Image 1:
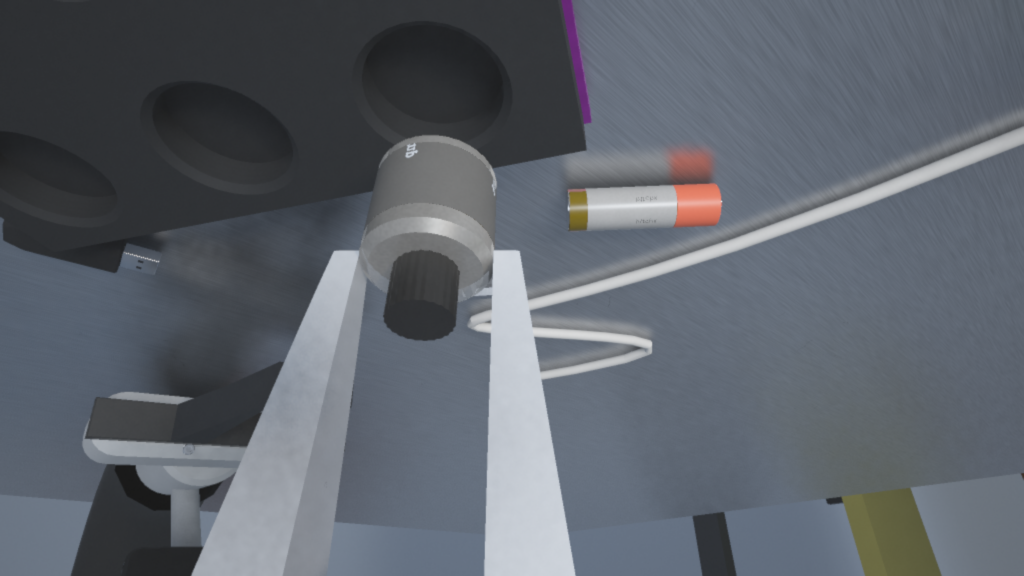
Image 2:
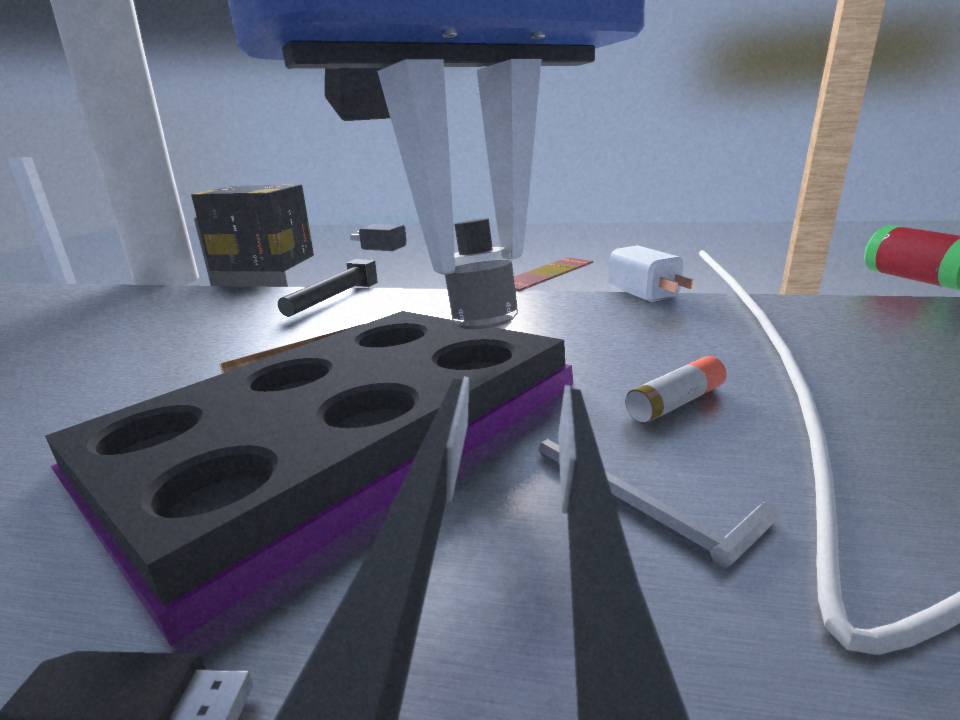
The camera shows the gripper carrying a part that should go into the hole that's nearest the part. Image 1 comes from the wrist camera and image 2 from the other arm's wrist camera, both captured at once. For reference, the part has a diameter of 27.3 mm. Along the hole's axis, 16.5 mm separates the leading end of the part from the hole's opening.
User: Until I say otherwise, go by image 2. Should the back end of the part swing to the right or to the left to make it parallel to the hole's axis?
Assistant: Right
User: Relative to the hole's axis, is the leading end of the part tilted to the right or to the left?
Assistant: Right
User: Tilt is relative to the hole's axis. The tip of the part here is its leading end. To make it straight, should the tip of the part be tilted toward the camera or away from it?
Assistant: The tip should be tilted 4° away from the camera.
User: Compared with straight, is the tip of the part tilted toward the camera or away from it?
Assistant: The tip is tilted 4° toward the camera.
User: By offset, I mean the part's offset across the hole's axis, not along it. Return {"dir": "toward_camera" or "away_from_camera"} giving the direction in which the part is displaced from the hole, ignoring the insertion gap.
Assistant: {"dir": "toward_camera"}
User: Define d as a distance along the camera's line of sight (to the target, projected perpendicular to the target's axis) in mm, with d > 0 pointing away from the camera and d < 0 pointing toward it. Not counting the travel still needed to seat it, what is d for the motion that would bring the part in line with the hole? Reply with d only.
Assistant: 8.0
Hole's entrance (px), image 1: (433, 96)
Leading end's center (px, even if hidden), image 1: (438, 178)
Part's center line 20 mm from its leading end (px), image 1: (430, 241)
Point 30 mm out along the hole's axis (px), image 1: (421, 190)
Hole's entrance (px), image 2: (473, 353)
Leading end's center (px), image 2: (485, 321)
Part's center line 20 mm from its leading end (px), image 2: (479, 273)
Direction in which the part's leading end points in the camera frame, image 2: [0.14, 0.94, 0.30]
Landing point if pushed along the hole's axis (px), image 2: (489, 358)
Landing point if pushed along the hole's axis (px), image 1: (443, 131)
